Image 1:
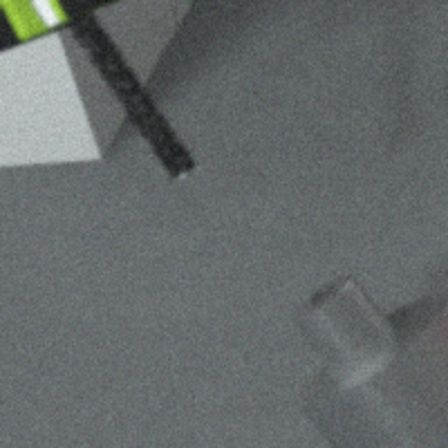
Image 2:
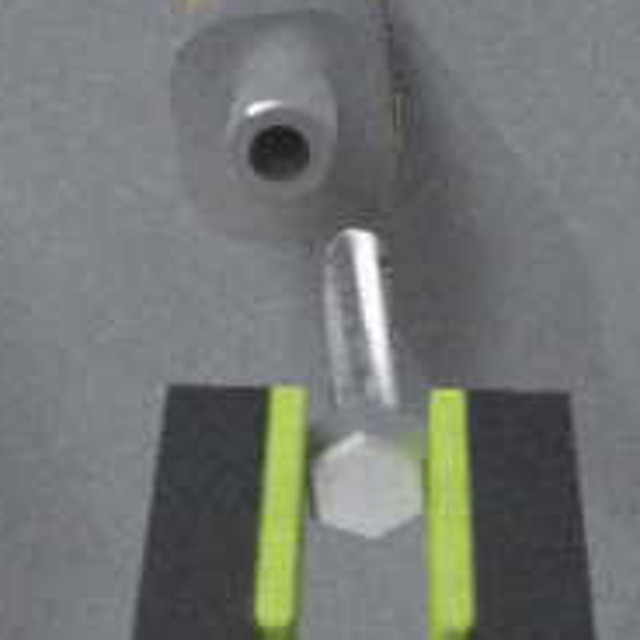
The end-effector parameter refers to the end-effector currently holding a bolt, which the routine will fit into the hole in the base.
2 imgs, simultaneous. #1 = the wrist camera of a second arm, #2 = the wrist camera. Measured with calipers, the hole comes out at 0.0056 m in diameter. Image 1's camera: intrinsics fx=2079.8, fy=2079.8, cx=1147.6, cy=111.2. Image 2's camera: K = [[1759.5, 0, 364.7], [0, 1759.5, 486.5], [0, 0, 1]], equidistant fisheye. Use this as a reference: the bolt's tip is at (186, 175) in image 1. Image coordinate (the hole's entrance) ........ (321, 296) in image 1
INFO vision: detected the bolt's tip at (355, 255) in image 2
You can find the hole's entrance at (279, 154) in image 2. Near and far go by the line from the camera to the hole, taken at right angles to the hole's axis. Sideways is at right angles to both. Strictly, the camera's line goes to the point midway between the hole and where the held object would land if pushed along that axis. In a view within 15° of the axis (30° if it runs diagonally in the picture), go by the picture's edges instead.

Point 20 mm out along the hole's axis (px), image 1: (231, 180)
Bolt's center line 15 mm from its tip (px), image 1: (122, 81)
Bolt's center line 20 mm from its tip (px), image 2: (363, 402)
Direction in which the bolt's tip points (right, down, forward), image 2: [-0.03, -0.61, 0.79]
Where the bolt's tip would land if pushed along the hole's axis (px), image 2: (359, 149)
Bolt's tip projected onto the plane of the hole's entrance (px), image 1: (289, 307)
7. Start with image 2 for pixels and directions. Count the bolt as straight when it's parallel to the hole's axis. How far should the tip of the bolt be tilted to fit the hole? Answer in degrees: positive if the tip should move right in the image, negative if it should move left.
+3°
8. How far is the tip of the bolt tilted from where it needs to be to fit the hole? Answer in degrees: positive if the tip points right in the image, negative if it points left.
-3°
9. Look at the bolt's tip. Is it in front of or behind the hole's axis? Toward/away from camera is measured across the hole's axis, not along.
In front
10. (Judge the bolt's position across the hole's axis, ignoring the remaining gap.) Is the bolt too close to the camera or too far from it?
Too close
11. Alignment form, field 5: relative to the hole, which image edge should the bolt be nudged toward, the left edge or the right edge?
Left edge
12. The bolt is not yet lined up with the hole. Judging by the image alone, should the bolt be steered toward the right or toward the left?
Toward the left
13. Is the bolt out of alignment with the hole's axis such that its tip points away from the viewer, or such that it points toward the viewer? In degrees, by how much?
5 degrees toward
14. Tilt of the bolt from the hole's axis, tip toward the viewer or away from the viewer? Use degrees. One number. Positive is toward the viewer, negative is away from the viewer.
5
